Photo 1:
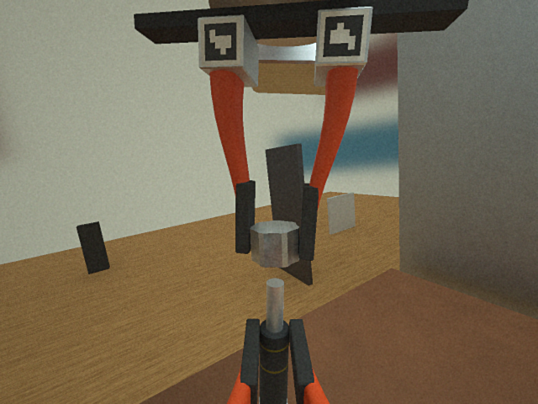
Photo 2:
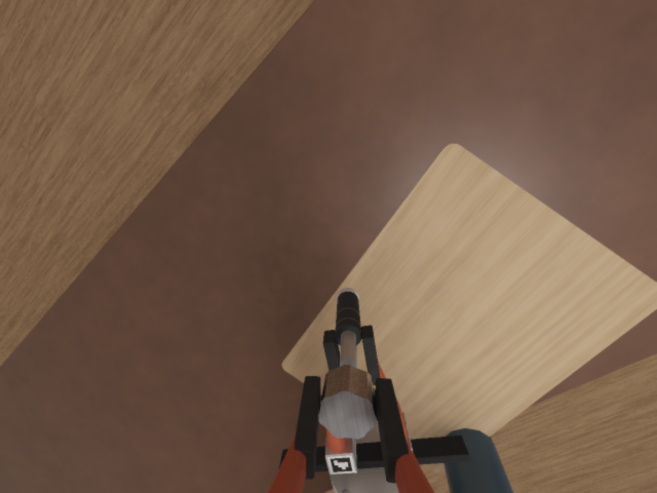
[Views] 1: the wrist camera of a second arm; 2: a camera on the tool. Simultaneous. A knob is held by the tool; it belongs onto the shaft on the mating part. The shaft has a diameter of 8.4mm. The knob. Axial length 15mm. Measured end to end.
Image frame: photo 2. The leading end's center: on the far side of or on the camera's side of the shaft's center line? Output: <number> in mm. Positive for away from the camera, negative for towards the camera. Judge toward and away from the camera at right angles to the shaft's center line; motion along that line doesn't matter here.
0
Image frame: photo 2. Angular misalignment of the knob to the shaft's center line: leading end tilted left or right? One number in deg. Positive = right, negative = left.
3
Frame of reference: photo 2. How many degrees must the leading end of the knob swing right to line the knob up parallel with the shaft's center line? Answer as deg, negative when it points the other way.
-3
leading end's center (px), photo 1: [275, 257]
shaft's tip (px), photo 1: [275, 282]
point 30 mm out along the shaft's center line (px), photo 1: [276, 221]
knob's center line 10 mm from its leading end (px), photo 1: [274, 237]
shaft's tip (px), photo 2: [348, 366]
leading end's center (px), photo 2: [348, 386]
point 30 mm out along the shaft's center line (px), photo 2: [349, 422]
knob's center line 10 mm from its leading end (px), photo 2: [347, 405]
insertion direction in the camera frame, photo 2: [0.06, -0.28, 0.96]
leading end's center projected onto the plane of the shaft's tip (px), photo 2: [348, 366]
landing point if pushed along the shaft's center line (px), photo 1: [275, 282]
